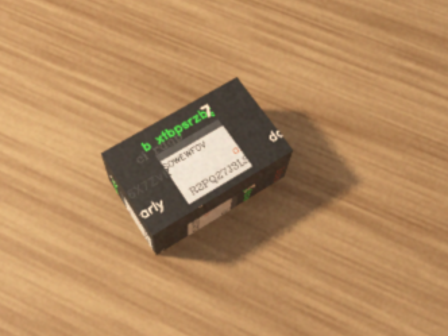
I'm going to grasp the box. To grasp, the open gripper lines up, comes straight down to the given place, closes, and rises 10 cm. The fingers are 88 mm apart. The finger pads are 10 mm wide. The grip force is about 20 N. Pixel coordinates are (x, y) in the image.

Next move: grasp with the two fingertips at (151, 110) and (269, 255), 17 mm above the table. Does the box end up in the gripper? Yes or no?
Yes
